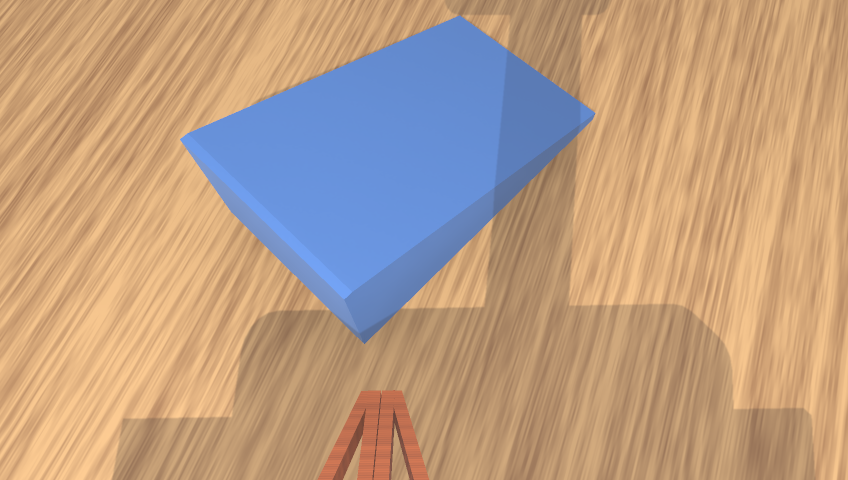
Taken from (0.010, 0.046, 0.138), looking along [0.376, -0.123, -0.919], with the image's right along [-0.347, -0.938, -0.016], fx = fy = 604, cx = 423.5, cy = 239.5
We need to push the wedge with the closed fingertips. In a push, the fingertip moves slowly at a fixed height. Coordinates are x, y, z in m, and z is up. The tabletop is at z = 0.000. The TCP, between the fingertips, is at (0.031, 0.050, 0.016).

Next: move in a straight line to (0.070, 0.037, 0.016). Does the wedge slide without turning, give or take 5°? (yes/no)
no

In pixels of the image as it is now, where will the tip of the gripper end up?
(381, 212)
